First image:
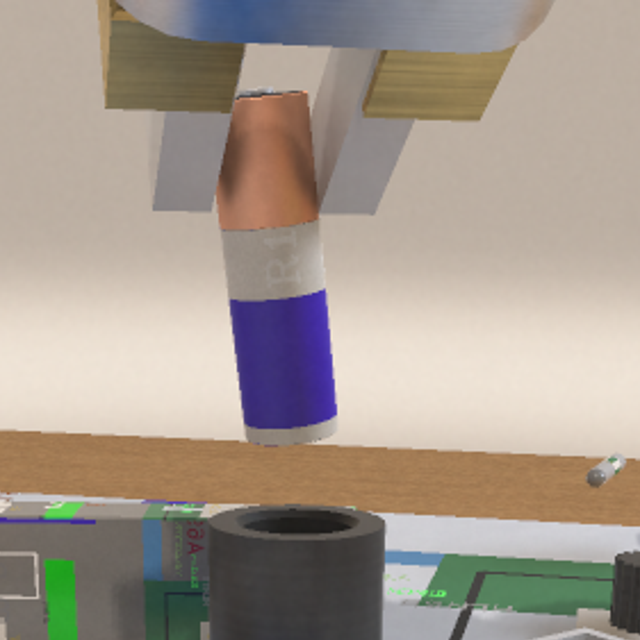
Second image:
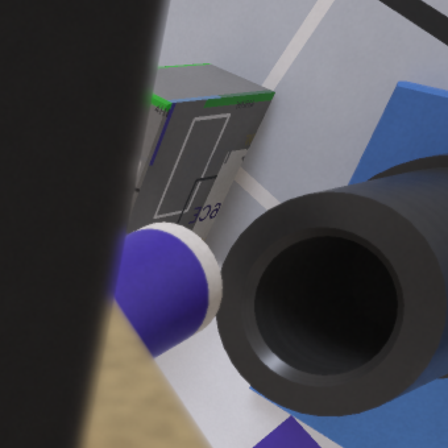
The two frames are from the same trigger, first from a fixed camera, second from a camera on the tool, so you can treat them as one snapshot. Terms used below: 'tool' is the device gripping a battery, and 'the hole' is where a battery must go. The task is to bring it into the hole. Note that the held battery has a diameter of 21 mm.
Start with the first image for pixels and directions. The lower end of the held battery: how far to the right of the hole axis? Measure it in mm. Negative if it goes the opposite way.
-1.2
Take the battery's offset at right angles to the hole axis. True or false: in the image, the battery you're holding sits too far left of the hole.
True
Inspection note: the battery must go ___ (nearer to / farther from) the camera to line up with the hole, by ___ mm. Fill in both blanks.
Nearer to, 17.8 mm
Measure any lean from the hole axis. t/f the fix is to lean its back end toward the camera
false
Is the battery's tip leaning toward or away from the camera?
It's leaning away from the camera.
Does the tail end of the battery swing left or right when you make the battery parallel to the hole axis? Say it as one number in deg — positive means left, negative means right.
-6.4
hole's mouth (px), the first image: (297, 521)
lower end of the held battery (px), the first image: (292, 434)
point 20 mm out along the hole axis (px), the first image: (298, 427)
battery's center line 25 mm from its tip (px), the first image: (280, 320)
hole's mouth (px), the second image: (313, 309)
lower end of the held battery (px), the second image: (169, 281)
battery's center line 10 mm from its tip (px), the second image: (131, 300)
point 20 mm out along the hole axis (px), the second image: (237, 335)
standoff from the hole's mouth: 16.2 mm
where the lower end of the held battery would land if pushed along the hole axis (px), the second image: (228, 265)
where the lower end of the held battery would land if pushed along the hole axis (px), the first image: (291, 505)
